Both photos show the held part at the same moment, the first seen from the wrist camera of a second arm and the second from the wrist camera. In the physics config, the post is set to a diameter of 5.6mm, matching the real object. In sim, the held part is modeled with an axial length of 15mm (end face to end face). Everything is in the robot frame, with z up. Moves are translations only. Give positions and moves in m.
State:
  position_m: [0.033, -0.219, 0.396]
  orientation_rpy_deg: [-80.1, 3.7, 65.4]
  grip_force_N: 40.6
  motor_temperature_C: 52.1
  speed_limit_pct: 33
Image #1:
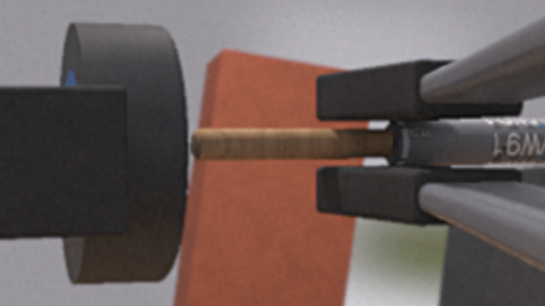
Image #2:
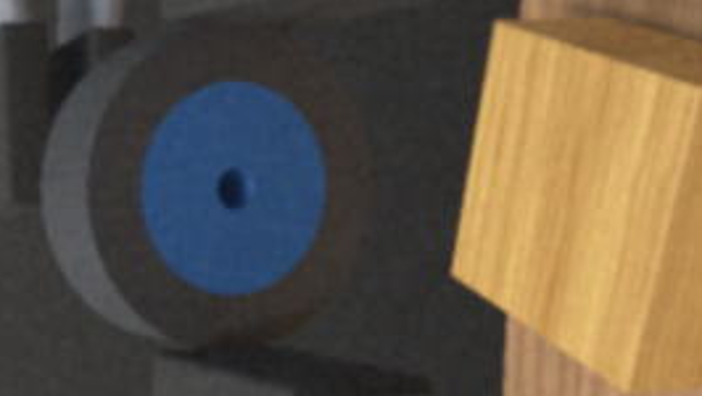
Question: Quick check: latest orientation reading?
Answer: [-80.1, 3.7, 65.4]
